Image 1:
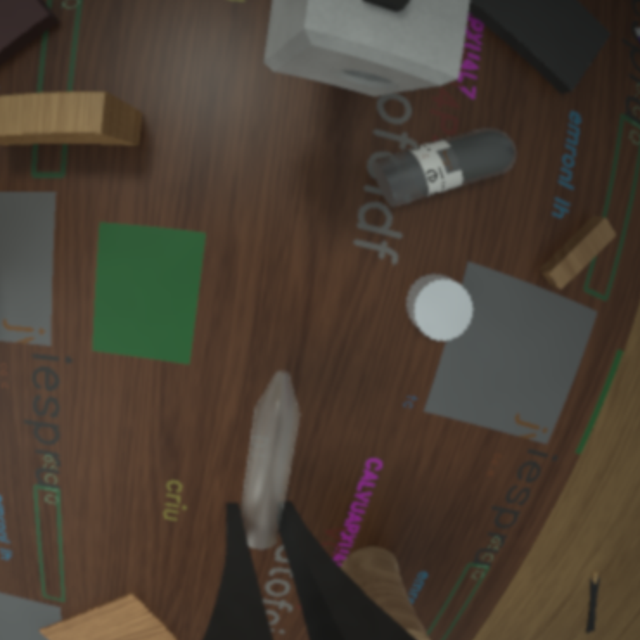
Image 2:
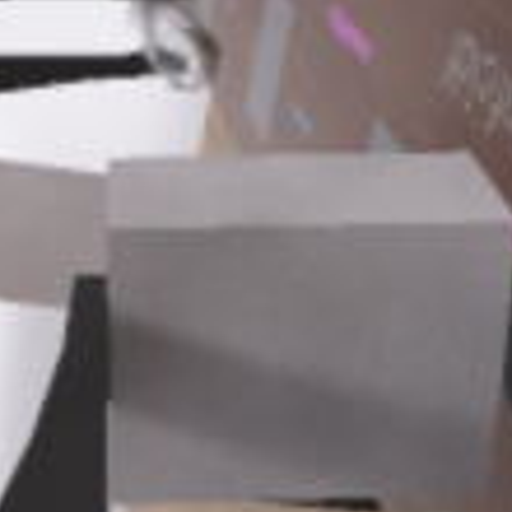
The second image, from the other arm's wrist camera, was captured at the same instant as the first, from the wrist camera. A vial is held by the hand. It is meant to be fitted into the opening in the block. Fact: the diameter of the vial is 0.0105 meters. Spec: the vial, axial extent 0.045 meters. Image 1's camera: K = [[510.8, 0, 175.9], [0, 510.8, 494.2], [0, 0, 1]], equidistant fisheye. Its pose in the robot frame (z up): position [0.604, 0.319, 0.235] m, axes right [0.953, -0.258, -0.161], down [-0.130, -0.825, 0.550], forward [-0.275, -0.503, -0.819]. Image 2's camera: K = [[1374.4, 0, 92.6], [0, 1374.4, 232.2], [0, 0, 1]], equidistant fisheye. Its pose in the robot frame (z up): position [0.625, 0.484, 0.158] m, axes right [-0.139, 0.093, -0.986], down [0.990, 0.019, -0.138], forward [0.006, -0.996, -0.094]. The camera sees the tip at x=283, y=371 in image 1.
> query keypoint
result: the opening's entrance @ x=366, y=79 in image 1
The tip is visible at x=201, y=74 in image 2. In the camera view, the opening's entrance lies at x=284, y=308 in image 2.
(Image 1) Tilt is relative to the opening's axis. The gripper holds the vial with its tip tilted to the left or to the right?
The tip is tilted to the left.

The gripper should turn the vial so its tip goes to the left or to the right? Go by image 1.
So the tip goes to the right.

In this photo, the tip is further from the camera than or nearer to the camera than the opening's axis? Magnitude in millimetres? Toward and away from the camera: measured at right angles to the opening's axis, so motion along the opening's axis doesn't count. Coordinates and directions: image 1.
Nearer, 6.7 mm

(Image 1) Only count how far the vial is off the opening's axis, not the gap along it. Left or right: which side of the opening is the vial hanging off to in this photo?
left

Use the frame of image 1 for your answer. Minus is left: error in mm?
-5.0 mm

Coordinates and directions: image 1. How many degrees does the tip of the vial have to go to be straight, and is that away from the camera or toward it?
7°, toward the camera
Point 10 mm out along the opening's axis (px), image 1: x=359, y=122
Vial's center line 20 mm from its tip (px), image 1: x=271, y=452
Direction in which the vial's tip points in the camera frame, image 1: [0.06, -0.87, -0.50]
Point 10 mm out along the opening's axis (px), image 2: x=274, y=270
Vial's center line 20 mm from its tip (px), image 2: x=177, y=47
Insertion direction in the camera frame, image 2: [-0.01, 0.38, -0.92]
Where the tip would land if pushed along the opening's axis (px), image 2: x=240, y=251
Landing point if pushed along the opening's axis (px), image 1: x=342, y=67

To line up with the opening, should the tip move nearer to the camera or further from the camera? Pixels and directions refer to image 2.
Further

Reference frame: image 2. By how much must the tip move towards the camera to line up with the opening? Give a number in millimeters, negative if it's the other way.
-7.8

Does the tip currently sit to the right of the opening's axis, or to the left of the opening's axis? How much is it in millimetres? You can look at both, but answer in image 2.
Left, 3.1 mm

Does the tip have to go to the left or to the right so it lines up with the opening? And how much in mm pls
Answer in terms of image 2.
Right, 3.1 mm
